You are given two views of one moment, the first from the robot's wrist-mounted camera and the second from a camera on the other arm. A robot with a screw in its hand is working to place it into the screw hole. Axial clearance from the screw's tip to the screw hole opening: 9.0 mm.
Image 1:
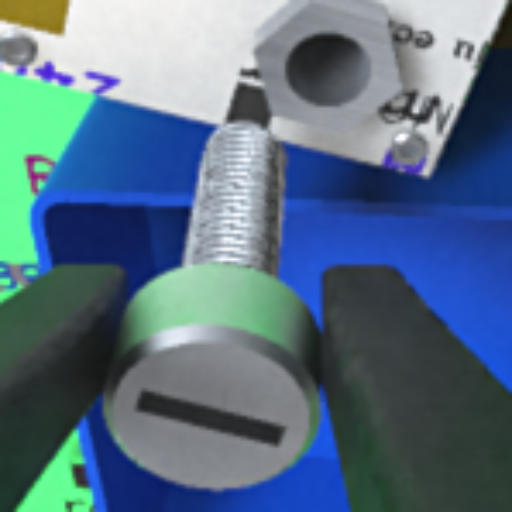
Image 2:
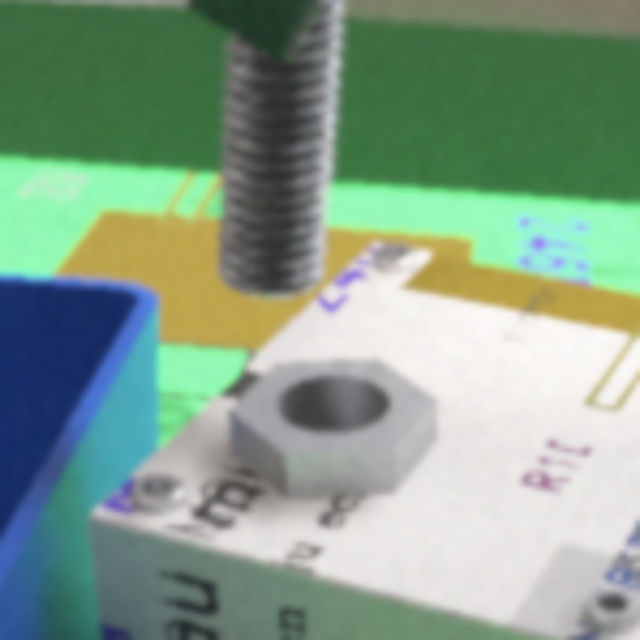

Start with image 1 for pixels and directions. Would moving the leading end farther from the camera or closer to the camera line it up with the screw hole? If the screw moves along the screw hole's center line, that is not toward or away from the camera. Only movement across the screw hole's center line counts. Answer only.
Closer

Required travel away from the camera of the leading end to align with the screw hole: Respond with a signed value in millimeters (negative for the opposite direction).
-9.4

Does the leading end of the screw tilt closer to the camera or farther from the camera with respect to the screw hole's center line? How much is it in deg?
Farther, 5 degrees

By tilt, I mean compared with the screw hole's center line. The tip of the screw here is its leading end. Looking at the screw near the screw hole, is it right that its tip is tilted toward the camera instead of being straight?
No
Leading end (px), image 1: [245, 156]
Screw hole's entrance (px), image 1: [328, 70]
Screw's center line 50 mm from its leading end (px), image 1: [214, 391]
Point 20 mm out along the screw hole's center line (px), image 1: [329, 150]
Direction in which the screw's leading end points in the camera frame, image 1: [0.02, -0.53, 0.85]
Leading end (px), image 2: [270, 275]
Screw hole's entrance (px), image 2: [333, 403]
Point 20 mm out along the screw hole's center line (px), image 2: [330, 234]
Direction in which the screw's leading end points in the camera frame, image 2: [-0.08, 0.80, 0.59]
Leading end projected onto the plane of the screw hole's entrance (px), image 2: [273, 346]
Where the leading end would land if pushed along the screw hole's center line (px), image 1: [248, 121]

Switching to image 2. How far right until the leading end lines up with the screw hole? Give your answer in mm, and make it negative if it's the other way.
6.5
